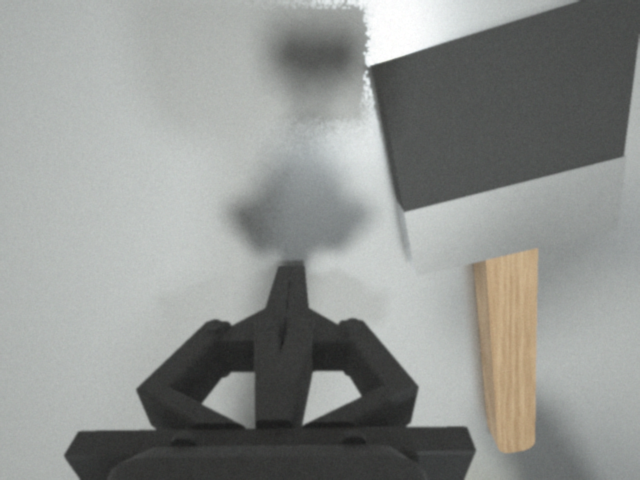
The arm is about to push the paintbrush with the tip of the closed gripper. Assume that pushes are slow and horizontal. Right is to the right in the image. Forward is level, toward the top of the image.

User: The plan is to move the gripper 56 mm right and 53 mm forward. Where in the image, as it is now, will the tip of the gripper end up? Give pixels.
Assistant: (459, 139)

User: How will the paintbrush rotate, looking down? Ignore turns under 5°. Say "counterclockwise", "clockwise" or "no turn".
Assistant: clockwise

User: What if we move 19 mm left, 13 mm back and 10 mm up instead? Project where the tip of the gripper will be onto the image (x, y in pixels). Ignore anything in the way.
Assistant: (241, 324)

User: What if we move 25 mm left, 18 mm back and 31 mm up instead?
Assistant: (213, 377)

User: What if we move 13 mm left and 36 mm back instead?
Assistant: (265, 348)

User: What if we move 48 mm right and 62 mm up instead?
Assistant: (484, 431)
